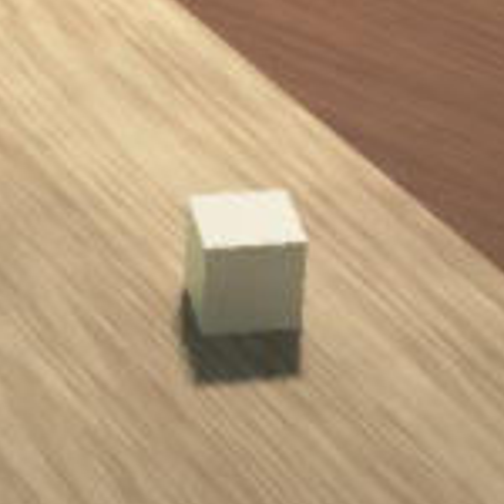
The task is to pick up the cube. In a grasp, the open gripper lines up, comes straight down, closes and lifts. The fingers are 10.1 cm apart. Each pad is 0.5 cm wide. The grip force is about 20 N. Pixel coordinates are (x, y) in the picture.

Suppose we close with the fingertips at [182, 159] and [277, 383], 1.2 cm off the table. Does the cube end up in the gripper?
Yes
